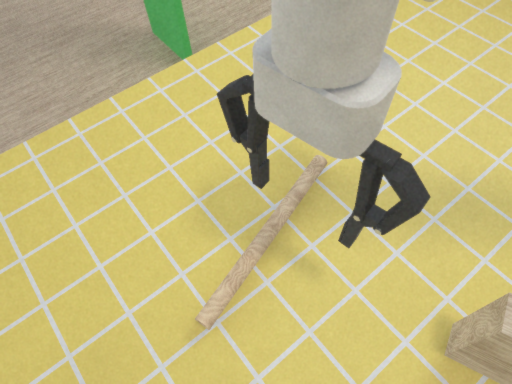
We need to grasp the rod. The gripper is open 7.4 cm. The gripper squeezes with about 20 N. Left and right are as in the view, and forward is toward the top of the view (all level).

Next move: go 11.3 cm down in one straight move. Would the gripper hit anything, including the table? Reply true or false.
true
